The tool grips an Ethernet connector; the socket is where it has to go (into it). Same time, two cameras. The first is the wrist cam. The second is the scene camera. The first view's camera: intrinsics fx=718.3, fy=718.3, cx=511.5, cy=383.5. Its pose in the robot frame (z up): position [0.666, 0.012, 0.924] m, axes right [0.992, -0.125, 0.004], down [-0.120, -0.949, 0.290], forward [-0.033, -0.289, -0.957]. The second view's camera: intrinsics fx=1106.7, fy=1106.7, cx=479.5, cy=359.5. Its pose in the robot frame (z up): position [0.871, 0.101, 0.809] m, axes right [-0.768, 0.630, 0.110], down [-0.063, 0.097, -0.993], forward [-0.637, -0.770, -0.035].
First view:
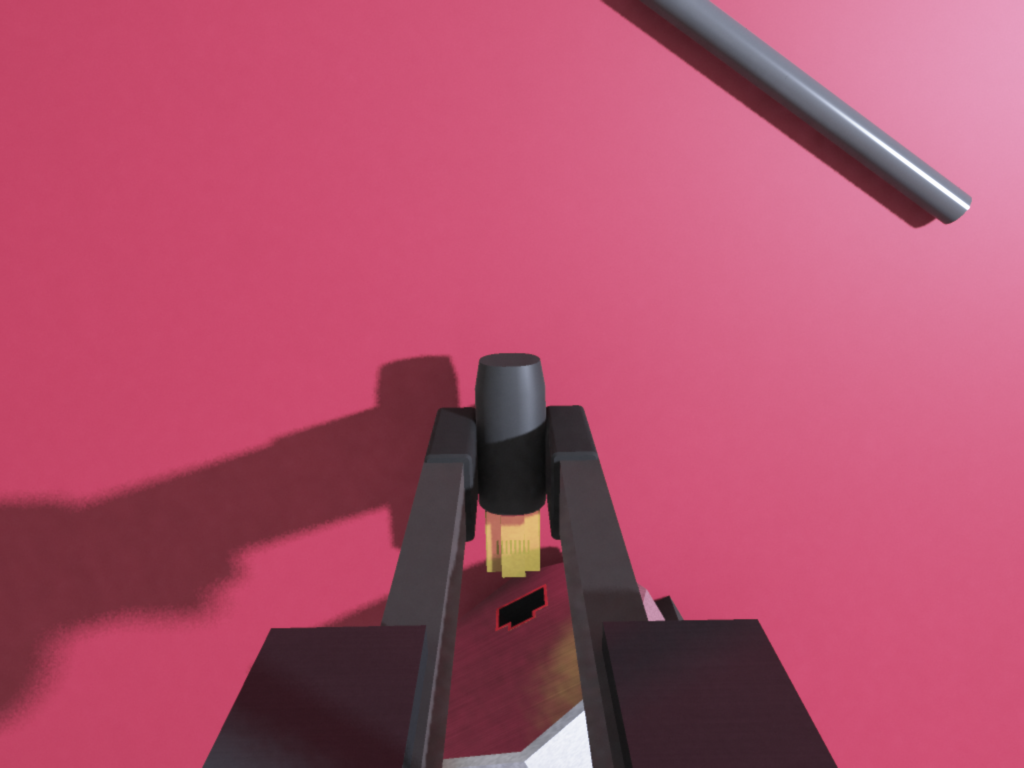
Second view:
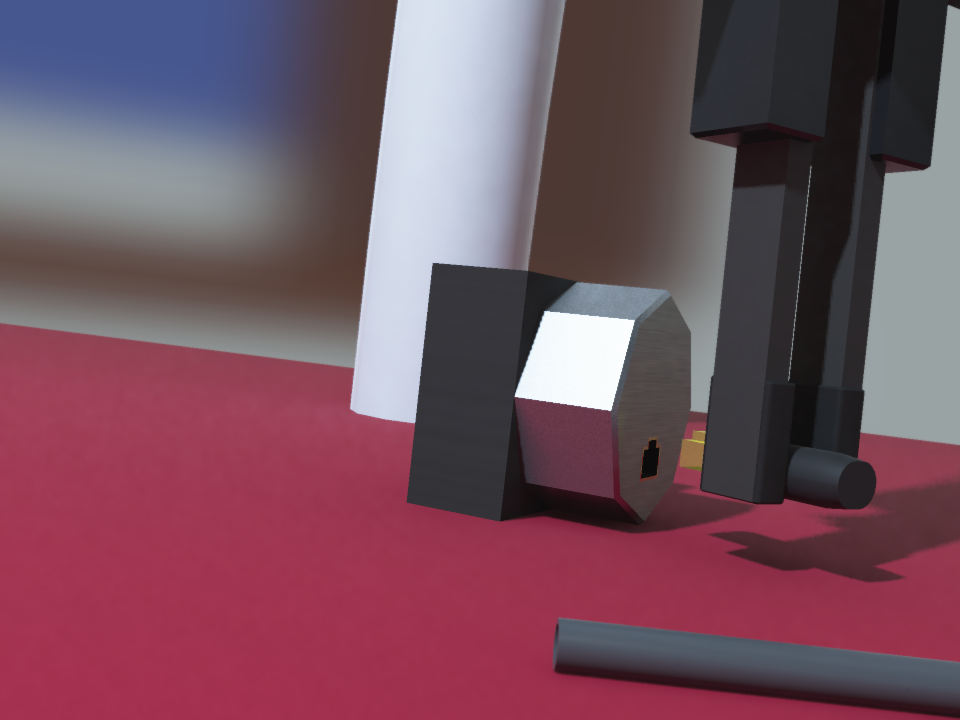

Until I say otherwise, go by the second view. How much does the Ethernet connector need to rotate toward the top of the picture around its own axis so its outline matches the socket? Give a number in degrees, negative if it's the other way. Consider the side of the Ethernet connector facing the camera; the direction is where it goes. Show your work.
Across its tip, its midline runs from [695, 471] to [699, 435]
Matched to the socket, that would run from [695, 471] to [699, 435]
So it's rolled about 0°
Final answer: 0
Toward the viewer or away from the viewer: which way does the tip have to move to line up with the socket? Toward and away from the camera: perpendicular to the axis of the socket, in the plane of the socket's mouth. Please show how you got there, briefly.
The second view: tip at [697, 453], socket at [650, 462]
The first view: tip at [513, 563], socket at [521, 607]
Let g be the gap along the axis, d the offset away from the second view's camera, and s the offset downward in the second view
s ≈ -4.2 mm
In the second view it looks 10.9 mm out along the axis: 0.95 g + 0.31 d = 10.9
In the first view it looks 3.8 mm across the axis (right is positive): -0.91 d + 0.41 s = 3.8
Solving: g = 13.5 mm, d = -6.1 mm
Final answer: Away
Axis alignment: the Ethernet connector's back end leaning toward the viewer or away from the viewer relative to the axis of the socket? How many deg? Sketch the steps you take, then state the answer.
If it were straight, the Ethernet connector would be seen about 74° from end-on
It's seen about 45° from end-on
Its back end leans 74 - 45 = 29° toward the viewer, so its tip points away from the viewer
Final answer: Toward, 29°
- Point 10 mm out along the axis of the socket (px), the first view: [499, 574]
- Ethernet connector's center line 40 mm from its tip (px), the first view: [510, 393]
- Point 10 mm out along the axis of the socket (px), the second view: [688, 469]
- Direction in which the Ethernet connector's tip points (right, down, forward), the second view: [-0.55, -0.07, 0.84]
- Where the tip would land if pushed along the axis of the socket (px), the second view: [645, 444]
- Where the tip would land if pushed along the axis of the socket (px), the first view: [543, 609]
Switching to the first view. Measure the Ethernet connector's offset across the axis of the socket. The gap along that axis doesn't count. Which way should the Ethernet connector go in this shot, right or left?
It should go left.
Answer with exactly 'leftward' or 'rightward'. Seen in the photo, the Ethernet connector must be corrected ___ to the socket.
leftward
